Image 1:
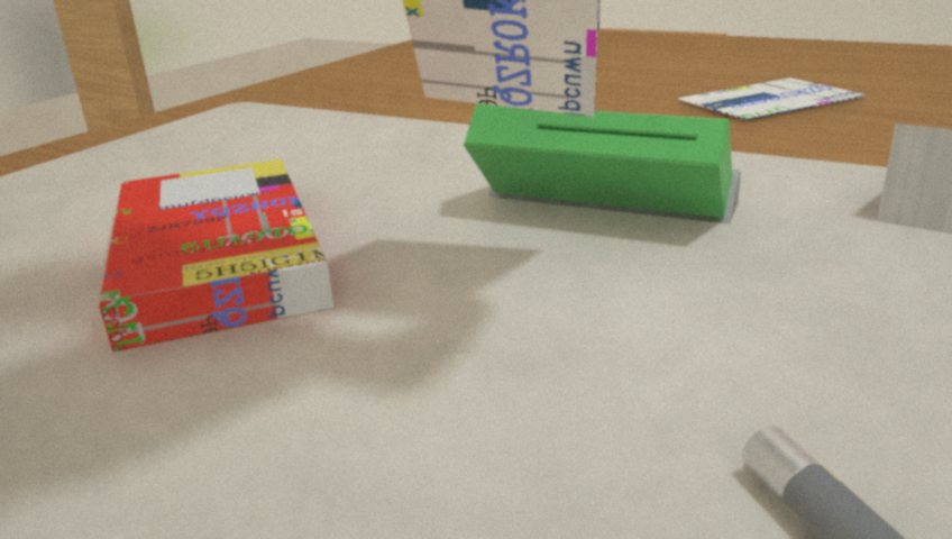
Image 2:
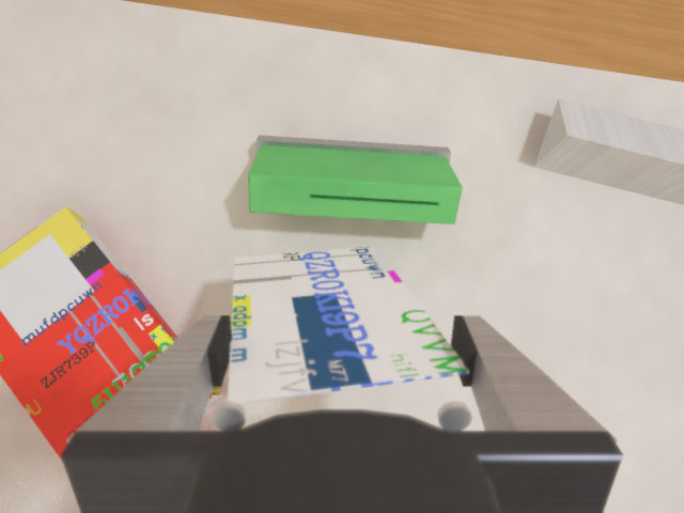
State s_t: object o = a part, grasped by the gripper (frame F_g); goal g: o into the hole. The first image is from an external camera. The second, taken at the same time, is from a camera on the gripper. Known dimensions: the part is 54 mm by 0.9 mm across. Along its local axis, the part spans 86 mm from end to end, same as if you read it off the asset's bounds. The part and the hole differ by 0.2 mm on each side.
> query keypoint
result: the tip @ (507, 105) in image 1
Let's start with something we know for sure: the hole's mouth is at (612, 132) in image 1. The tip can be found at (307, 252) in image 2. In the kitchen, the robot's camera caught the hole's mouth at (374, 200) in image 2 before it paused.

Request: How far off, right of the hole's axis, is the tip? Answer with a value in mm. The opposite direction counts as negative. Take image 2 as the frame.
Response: -27.2

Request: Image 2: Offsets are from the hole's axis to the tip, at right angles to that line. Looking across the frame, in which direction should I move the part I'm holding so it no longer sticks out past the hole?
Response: To the right.

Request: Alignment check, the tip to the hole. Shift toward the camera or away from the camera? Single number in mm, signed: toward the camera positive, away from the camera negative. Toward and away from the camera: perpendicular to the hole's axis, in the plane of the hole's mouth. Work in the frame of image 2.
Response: 8.1

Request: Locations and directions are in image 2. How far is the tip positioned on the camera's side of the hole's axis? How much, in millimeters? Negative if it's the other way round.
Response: -8.1

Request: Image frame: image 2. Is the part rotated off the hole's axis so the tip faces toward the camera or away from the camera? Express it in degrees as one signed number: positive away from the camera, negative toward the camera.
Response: 10

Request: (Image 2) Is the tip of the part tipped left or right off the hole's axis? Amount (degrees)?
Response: left, 11°

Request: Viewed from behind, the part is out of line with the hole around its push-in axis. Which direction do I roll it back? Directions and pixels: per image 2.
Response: Clockwise

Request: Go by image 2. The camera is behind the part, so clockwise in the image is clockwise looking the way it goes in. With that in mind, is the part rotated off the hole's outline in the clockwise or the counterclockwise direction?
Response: It's rotated off in the counterclockwise direction.
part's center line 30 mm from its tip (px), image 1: (500, 34)
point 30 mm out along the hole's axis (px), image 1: (596, 81)
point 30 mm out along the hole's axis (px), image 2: (379, 234)
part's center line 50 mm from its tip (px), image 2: (327, 312)
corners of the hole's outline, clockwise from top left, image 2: (312, 195), (436, 203), (435, 206), (312, 198)
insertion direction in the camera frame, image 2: [0.00, -0.51, 0.86]
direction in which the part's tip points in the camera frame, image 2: [-0.18, -0.35, 0.92]
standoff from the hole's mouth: 29.3 mm
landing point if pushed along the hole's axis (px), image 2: (311, 218)
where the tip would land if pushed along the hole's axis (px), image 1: (531, 151)

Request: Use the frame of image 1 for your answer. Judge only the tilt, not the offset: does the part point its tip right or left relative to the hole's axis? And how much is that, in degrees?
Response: left, 14°

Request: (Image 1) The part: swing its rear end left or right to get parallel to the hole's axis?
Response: left
